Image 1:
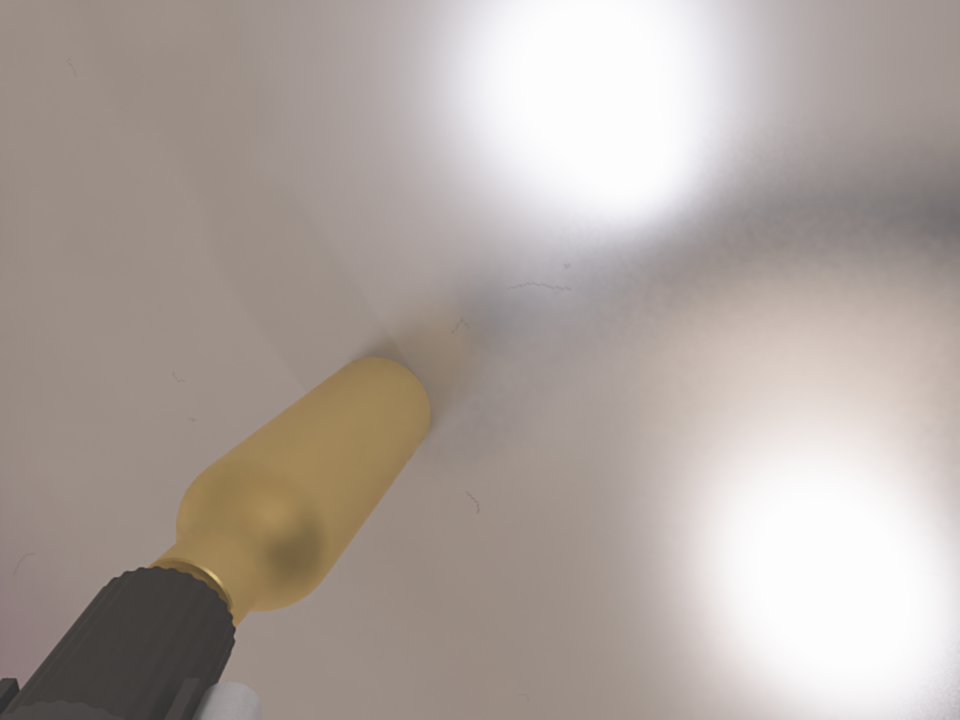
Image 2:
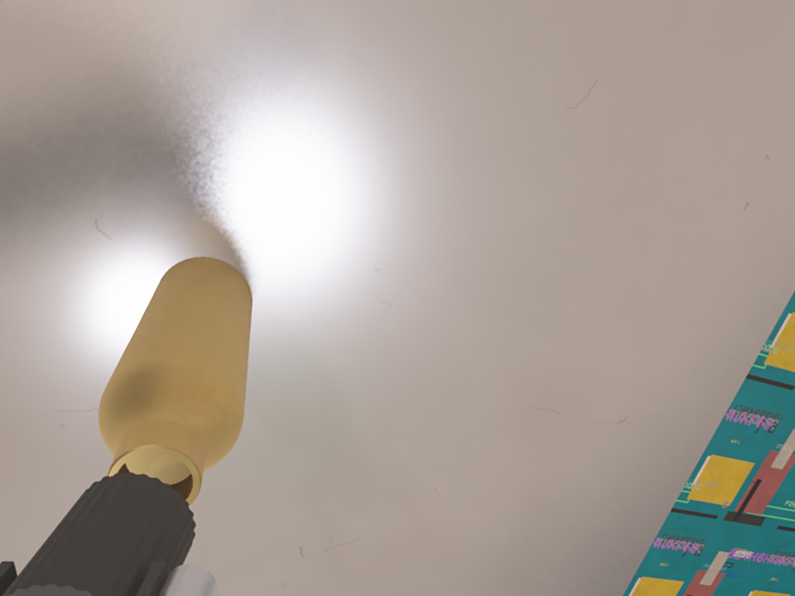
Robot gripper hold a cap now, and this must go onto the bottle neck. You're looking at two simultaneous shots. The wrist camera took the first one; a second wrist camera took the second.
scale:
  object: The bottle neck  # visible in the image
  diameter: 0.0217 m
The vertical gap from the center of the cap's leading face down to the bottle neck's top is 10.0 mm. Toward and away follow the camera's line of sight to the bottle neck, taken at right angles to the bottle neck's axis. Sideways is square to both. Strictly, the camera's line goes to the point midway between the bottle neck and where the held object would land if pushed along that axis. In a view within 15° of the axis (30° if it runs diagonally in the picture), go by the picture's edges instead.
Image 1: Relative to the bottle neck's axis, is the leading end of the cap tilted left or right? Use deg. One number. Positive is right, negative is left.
-10
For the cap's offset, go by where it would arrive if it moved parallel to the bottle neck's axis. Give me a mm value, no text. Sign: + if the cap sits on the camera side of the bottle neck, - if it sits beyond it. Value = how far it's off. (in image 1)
3.6
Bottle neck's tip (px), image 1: (184, 606)
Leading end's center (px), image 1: (164, 627)
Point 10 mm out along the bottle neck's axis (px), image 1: (153, 637)
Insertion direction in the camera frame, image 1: [0.19, -0.27, 0.94]
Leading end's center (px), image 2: (136, 522)
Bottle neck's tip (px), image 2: (154, 483)
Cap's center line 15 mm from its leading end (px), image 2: (106, 572)
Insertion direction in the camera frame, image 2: [-0.19, -0.36, 0.91]
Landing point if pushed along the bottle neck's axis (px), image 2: (145, 493)
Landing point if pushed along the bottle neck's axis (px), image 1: (194, 596)
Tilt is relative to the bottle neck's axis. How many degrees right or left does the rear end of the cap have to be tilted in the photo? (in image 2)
11° right.
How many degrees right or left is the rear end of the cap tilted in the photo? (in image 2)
11° left.
